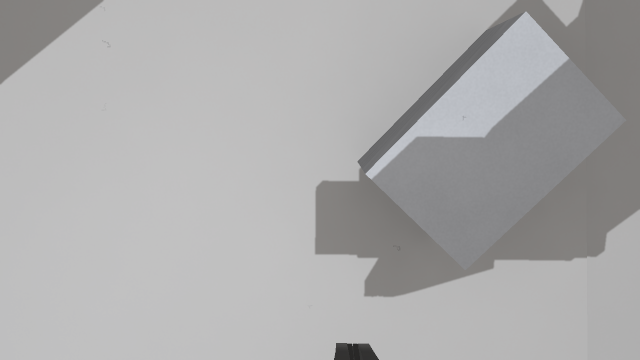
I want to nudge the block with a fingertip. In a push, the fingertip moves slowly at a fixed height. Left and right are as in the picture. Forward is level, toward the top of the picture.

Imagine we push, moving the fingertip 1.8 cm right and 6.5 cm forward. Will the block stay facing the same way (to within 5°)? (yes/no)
no

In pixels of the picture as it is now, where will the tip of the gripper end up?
(418, 140)

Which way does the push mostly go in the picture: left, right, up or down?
up

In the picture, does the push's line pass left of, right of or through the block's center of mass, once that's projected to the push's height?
Left of it
